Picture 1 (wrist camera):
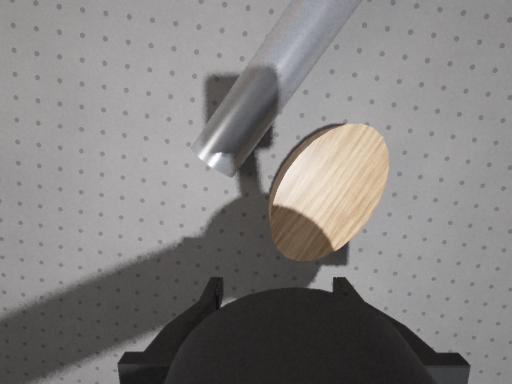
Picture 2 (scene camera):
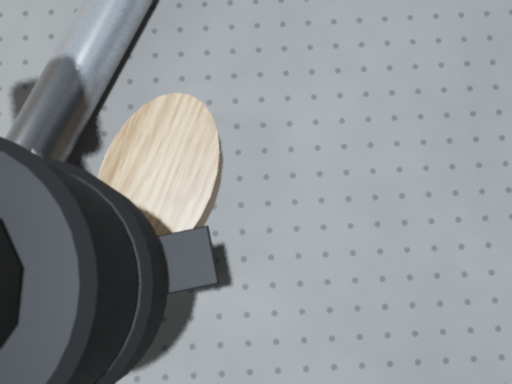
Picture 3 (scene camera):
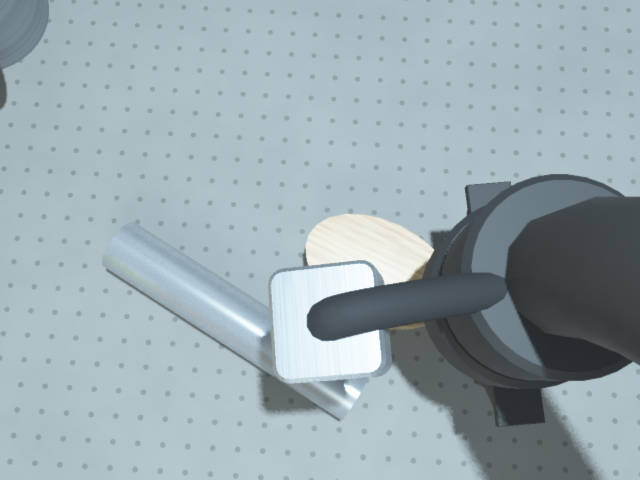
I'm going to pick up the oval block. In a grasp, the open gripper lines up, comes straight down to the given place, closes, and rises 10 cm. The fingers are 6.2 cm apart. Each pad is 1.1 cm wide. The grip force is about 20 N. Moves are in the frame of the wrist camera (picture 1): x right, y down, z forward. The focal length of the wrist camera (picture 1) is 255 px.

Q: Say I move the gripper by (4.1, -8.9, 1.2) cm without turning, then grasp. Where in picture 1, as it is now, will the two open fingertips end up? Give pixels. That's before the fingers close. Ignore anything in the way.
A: (292, 134) and (393, 133)

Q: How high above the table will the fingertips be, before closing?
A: 1.9 cm

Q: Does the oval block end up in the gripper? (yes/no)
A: no

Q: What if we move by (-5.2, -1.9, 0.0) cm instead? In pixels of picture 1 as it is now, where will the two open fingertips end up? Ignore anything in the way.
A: (133, 251) and (241, 251)

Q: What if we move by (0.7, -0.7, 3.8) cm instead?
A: (240, 255) and (326, 255)
